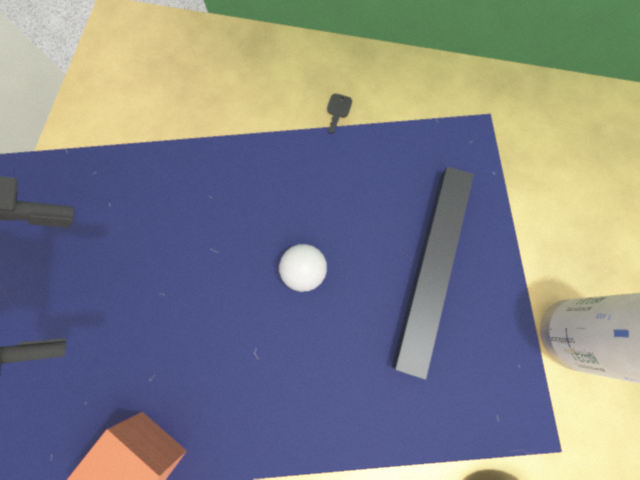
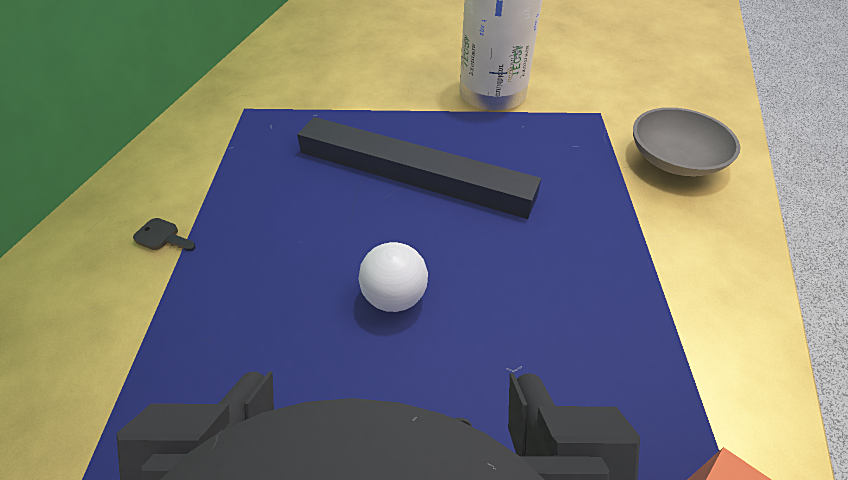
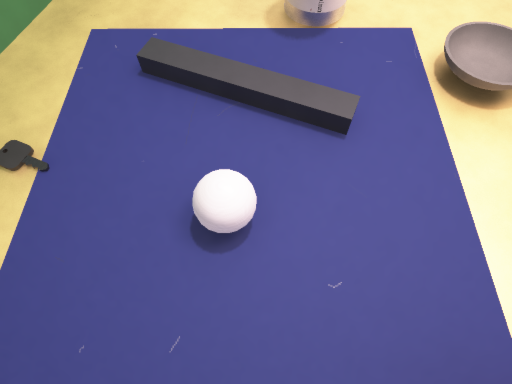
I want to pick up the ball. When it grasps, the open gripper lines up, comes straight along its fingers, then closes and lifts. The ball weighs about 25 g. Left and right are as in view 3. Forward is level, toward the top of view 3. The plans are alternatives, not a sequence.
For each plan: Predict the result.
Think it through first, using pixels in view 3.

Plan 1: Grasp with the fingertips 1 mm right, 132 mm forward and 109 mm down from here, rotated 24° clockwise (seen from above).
Open fingertips: [194, 184] and [289, 221]
Their height above the table: 27 mm
Way in: clear.
The fingers overlap it by 19 mm from their tips.
Width at the pads: 41 mm
Once gripped, the pads press on it about 10° from head-on.
Weight: about 25 g
Center of mass: [224, 201]
The pads can hold that.
Answer: It's held firmly, and lifts cleanly.

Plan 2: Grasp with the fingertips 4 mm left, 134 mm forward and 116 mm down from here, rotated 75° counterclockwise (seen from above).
Open fingertips: [219, 252] and [248, 164]
Their height above the table: 19 mm
Way in: clear.
The fingers overlap it by 18 mm from their tips.
Width at the pads: 41 mm
Once gripped, the pads press on it about 10° from head-on.
Weight: about 25 g
Center of mass: [224, 201]
The pads can hold that.
Answer: It's held firmly, and lifts cleanly.

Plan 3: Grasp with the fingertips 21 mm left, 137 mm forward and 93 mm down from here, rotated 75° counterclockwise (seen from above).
Open fingertips: [185, 234] and [220, 141]
Their height above the table: 43 mm
Way in: clear.
The fingers overlap it by 10 mm from their tips.
They meet a corner or a slope.
That's too steep for friction to hold.
Answer: It slips out of the fingers as they lift.

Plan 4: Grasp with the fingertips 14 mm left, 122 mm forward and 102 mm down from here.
Open fingertips: [161, 212] and [271, 211]
Their height above the table: 34 mm
Way in: clear.
The fingers overlap it by 3 mm from their tips.
They meet a corner or a slope.
That's too steep for friction to hold.
Answer: It slips out as the fingers close.

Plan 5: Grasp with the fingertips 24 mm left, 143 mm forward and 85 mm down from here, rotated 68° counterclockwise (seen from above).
Open fingertips: [172, 215] and [222, 127]
Their height above the table: 51 mm
Way in: clear.
Between the pads: nothing. They close 3 mm to the side of it.
Answer: The fingers miss it, and close on air.
